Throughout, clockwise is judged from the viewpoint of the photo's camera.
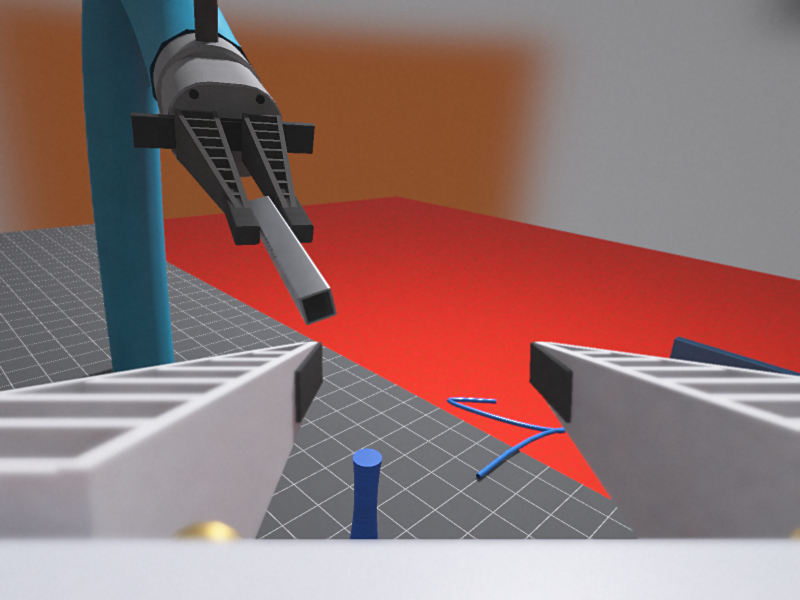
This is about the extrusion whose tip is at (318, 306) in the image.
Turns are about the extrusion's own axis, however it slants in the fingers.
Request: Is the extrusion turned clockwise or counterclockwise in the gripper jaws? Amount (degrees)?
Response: counterclockwise, 16°
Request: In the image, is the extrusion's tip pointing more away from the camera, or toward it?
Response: toward
